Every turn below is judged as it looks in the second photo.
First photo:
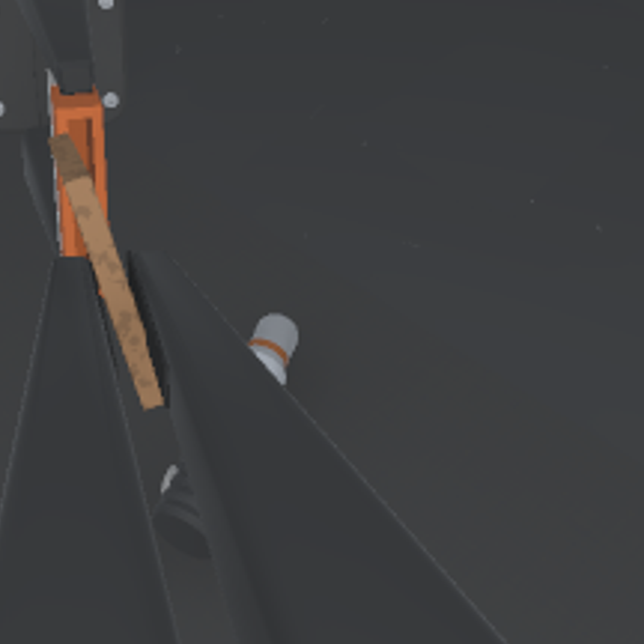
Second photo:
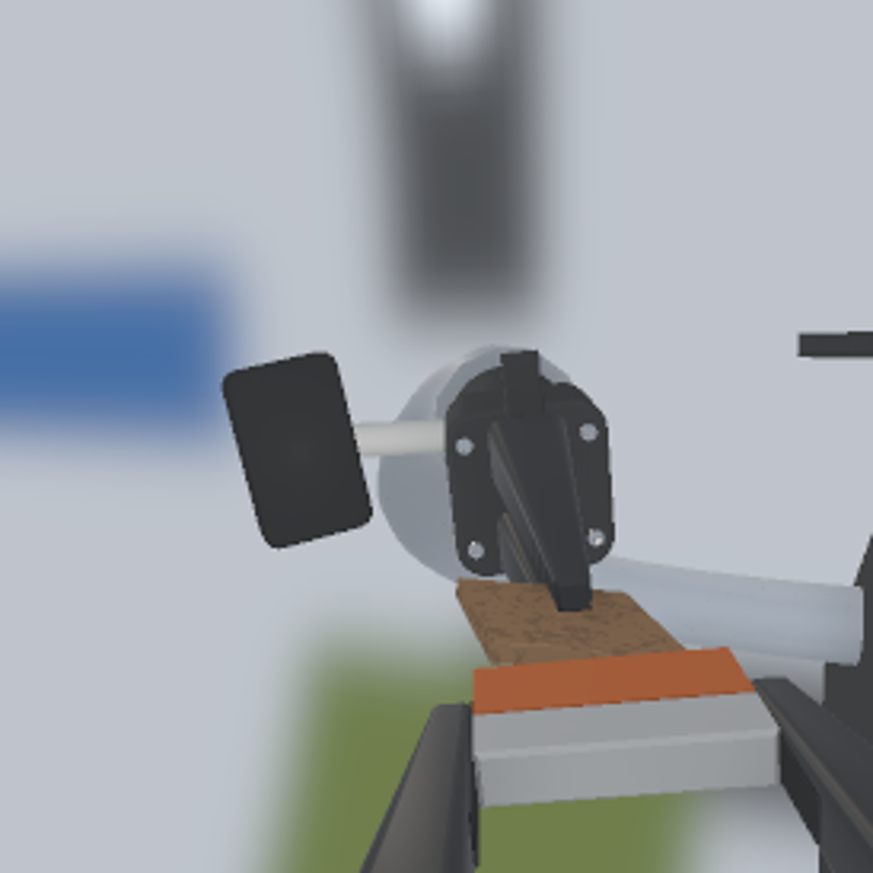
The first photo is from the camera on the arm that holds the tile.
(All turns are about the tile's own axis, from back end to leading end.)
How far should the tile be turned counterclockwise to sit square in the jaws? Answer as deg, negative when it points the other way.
15
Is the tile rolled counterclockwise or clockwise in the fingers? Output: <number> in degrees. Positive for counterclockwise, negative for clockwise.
-15
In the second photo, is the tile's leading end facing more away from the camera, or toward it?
Toward
